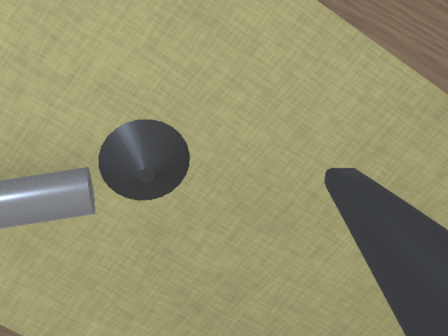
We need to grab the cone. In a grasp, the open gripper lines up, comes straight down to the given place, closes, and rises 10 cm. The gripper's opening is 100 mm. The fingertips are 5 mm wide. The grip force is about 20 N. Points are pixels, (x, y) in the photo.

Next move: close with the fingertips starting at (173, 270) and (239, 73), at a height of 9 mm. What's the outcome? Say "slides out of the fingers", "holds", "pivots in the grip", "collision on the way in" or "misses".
misses
